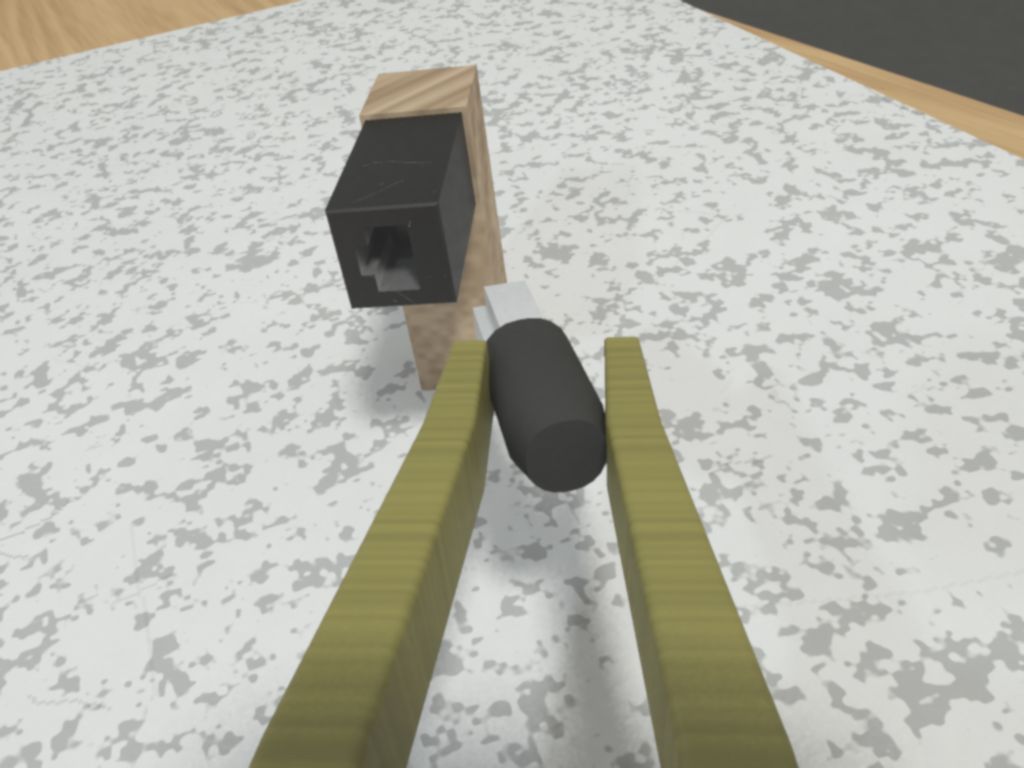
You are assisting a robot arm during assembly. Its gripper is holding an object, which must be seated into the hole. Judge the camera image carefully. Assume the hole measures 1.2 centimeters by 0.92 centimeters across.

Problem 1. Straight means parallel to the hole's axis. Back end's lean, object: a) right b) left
a
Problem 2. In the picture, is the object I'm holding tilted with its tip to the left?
Yes
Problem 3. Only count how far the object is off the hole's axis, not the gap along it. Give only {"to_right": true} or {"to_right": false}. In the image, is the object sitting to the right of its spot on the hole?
{"to_right": true}
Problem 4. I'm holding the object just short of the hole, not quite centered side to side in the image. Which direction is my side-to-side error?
Rightward.
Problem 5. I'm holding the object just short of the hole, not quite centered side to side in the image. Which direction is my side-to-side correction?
Leftward.
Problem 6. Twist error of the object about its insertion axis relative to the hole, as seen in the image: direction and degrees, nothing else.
clockwise 2.2°
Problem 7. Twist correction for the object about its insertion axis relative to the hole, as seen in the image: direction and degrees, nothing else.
counterclockwise 2.2°
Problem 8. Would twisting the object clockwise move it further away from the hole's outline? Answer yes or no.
Yes
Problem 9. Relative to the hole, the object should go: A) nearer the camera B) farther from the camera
A
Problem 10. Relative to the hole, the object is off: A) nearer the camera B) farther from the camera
B
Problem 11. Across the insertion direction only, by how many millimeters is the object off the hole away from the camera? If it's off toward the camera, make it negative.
+3 mm
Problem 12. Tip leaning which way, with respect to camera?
Away from the camera.
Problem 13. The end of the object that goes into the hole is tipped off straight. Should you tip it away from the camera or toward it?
toward
